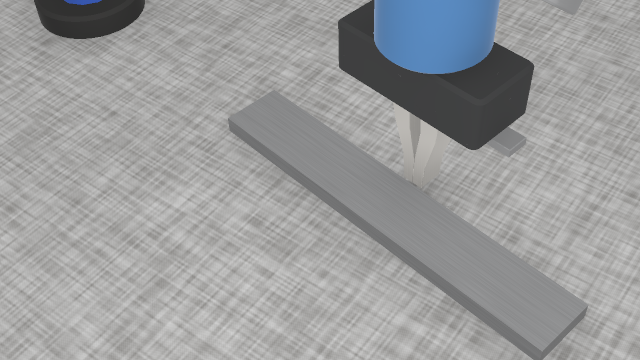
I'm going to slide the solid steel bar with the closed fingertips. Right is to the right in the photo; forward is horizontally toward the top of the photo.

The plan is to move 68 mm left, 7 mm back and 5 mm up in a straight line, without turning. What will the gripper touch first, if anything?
The solid steel bar
